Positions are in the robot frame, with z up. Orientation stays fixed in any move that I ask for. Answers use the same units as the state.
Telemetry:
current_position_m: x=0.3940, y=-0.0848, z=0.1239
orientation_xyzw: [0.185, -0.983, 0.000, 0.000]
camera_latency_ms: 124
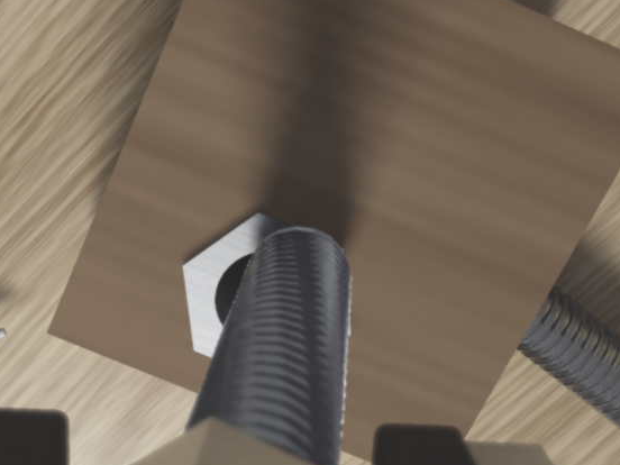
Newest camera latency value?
124 ms
